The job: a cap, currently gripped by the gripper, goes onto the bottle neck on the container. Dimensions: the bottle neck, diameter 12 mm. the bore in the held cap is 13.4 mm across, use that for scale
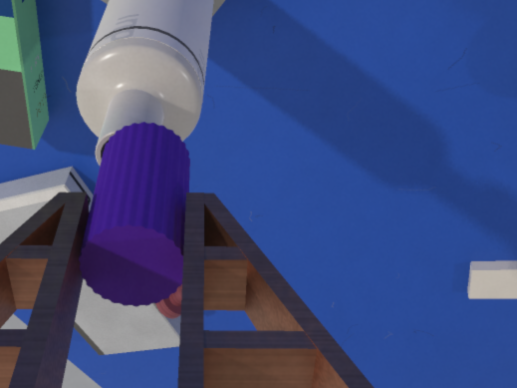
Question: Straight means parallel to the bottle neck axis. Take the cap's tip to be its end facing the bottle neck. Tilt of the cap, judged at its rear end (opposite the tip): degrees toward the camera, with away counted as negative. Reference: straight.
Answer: 4°
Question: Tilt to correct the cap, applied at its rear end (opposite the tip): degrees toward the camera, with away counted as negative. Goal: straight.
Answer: -4°
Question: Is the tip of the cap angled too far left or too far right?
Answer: Too far left
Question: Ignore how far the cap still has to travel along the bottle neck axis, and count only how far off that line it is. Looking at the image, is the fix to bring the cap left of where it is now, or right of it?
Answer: The fix is to bring it left.
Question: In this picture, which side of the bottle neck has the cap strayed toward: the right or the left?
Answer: It has strayed toward the right.
